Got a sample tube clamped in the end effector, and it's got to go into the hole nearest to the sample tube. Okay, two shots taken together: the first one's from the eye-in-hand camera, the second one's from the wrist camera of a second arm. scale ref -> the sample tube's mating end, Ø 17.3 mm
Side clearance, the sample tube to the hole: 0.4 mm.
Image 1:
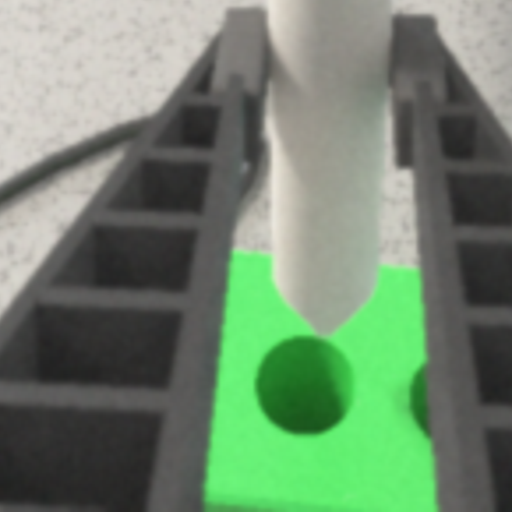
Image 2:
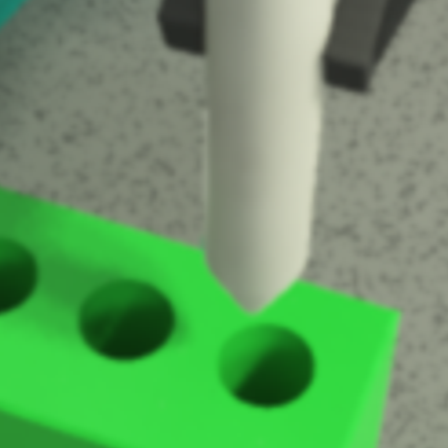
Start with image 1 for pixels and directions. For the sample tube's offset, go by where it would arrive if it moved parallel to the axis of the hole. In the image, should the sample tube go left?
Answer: Yes
